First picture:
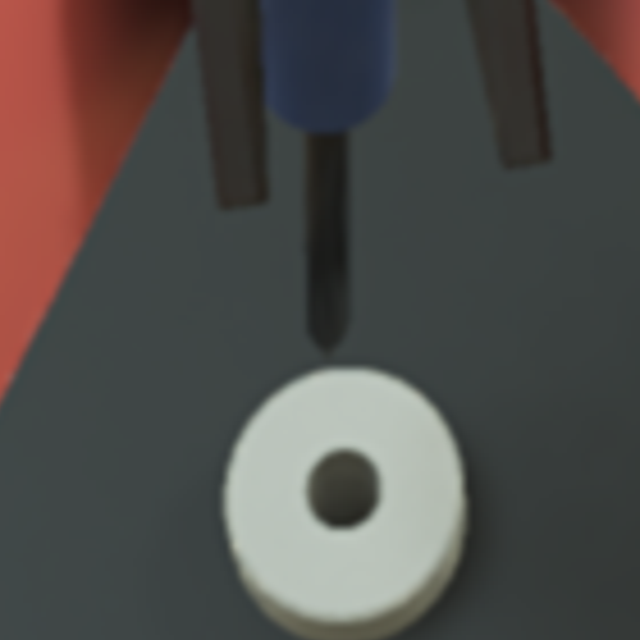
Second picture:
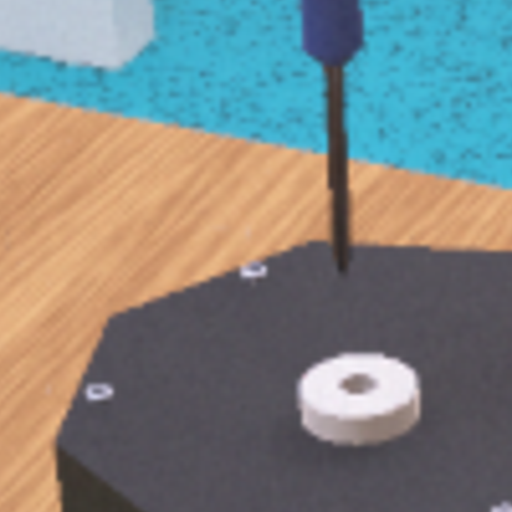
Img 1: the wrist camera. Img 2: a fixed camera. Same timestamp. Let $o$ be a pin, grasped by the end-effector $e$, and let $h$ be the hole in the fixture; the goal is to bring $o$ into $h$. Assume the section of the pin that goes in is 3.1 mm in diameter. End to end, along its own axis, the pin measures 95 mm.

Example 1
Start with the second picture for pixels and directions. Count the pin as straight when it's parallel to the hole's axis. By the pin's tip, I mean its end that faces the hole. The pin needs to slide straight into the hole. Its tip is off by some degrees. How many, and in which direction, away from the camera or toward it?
6 degrees, toward the camera.
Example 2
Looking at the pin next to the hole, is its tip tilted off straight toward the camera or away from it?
Its tip is tilted off toward the camera.
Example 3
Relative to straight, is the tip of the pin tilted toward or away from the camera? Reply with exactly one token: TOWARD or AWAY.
TOWARD
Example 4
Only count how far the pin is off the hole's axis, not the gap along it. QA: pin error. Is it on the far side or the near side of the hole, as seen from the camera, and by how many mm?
Far side, 2.5 mm
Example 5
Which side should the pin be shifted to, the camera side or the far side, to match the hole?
The camera side, 2.5 mm.
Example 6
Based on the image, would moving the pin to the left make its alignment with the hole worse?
Yes
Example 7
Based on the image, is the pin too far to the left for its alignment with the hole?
Yes
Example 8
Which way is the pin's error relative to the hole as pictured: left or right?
Left
